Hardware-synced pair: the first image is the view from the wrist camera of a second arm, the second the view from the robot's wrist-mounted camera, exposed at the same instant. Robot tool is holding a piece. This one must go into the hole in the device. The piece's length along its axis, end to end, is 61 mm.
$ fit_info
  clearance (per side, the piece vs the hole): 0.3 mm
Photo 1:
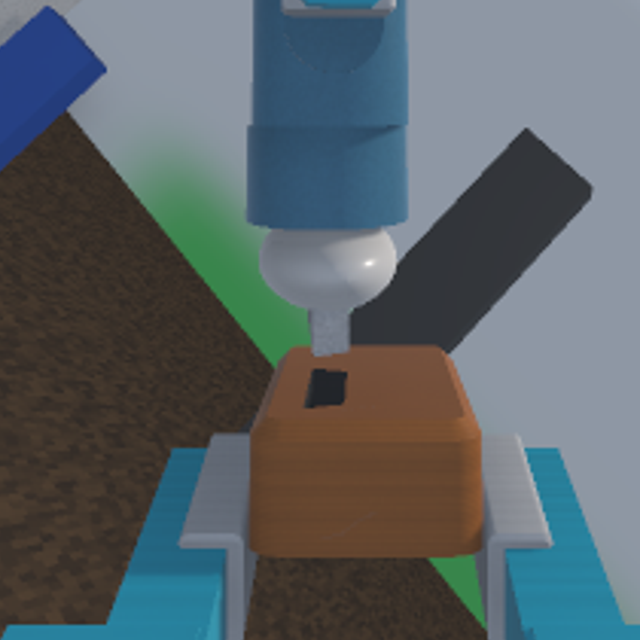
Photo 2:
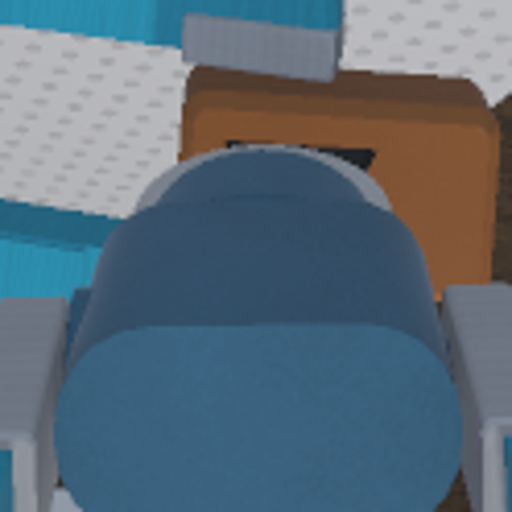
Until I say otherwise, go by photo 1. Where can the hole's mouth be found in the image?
(327, 386)
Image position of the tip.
(327, 337)
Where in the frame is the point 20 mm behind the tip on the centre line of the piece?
(327, 200)
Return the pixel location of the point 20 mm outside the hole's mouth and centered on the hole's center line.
(328, 251)
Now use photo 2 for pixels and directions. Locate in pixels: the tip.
(263, 185)
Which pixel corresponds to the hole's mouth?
(299, 163)
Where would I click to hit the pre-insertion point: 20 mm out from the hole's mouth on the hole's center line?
(306, 221)
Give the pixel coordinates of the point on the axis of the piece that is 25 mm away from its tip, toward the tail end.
(261, 264)
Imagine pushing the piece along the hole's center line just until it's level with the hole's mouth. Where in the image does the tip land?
(262, 162)
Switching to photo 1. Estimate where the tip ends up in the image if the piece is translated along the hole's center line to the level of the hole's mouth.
(326, 397)
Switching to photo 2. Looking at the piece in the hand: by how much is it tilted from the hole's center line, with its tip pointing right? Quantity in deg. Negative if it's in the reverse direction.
1.4
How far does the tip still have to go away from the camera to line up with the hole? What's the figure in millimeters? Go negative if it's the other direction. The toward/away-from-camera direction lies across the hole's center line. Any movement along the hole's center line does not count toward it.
0.6
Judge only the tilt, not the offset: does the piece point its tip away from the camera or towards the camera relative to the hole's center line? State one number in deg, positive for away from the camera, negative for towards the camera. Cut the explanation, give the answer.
0.7
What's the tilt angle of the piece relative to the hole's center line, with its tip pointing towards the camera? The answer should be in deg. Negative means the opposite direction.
-0.7
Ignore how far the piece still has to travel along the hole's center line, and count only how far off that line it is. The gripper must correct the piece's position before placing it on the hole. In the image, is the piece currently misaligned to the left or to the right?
To the left
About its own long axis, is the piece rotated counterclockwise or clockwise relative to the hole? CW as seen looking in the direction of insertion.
counterclockwise
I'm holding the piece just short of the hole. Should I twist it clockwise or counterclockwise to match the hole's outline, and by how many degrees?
Clockwise, 5.2 degrees.
